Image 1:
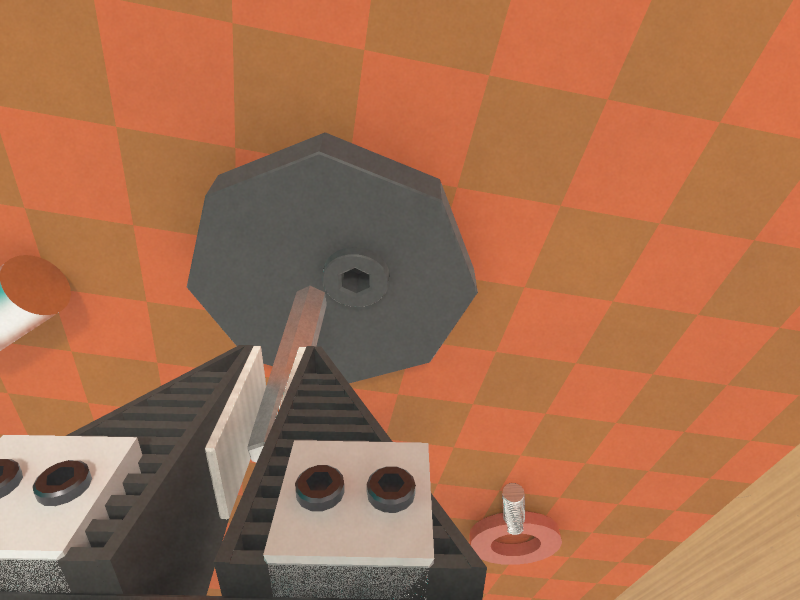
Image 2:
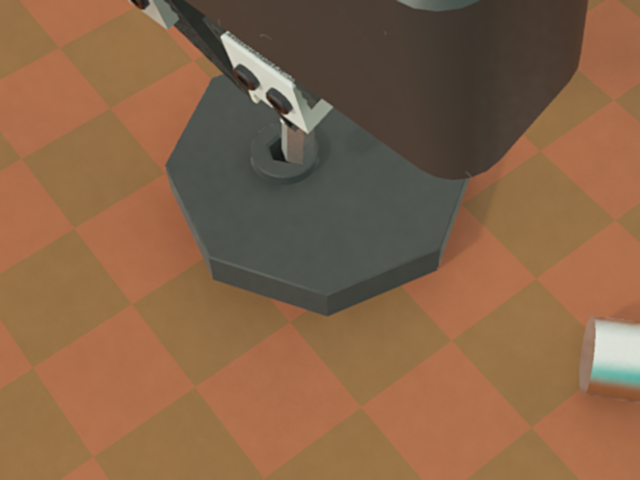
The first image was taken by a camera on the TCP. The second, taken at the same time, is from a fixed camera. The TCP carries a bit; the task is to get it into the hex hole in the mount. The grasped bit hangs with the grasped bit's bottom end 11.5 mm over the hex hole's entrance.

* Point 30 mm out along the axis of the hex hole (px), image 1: (344, 366)
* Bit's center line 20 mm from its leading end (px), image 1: (295, 357)
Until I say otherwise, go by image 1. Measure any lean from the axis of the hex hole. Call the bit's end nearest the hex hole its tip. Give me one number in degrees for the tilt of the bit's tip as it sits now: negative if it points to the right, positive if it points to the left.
-2°
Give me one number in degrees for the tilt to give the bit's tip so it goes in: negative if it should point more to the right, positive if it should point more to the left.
+2°
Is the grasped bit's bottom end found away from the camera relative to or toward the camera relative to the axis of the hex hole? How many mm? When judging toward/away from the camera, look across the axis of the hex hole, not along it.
Toward, 2.4 mm
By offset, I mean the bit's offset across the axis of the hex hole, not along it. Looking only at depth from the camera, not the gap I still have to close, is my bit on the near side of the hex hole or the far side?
It's on the near side.
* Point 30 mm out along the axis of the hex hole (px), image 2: (279, 73)
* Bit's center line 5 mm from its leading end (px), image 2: (298, 140)
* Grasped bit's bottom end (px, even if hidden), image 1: (312, 296)
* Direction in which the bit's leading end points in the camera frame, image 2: [-0.03, 0.50, 0.87]
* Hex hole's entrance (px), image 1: (355, 282)
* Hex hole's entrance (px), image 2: (284, 148)
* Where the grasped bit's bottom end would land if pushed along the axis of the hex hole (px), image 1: (318, 268)
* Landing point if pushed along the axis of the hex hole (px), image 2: (299, 179)
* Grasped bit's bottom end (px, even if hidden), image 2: (297, 152)
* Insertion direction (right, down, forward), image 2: [0.01, 0.52, 0.86]
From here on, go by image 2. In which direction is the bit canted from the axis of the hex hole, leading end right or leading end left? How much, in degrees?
Left, 2°
